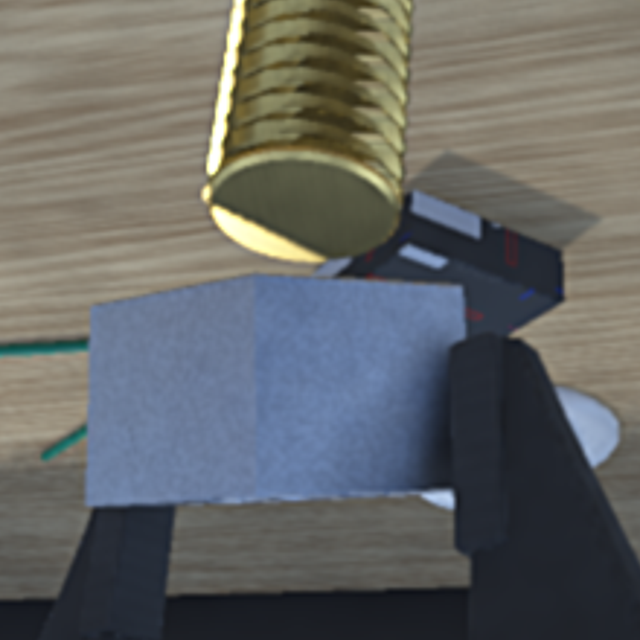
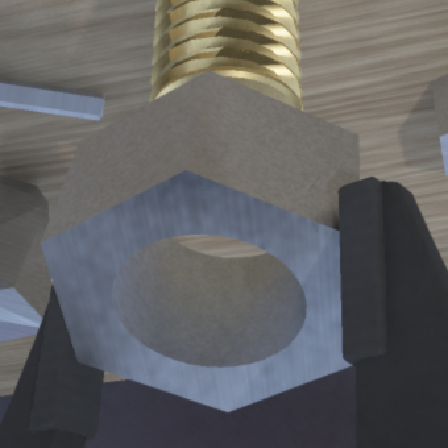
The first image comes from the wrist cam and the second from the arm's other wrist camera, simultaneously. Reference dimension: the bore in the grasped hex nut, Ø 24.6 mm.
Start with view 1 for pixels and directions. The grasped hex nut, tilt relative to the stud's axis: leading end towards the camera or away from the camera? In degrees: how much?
18 degrees towards
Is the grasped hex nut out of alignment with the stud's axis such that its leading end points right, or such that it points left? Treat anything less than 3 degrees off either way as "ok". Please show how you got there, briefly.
Leading end at (292, 312)
20 mm back along its center line: (295, 494)
If it were straight, that would be at (273, 483)
The difference has a component of 23.5 px right
At about 9.51 px/mm, that's 23.5 / 9.51 = 2.5 mm
Its back end leans asin(2.5 / 20) = 7° that way, so its leading end points left
=> left
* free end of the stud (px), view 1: (303, 213)
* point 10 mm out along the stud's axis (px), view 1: (296, 286)
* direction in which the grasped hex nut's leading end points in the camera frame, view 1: [-0.04, -0.97, 0.22]
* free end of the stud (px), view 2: (226, 119)
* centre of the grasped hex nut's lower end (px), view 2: (227, 197)
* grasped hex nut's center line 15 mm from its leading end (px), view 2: (214, 273)
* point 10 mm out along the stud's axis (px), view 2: (226, 176)
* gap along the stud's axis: 13.5 mm
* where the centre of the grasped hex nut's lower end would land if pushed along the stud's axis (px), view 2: (227, 120)
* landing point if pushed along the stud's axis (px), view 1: (302, 213)
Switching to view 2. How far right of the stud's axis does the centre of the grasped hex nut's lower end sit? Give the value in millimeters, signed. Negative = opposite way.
0.1
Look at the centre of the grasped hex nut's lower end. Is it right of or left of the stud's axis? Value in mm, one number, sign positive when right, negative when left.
0.1
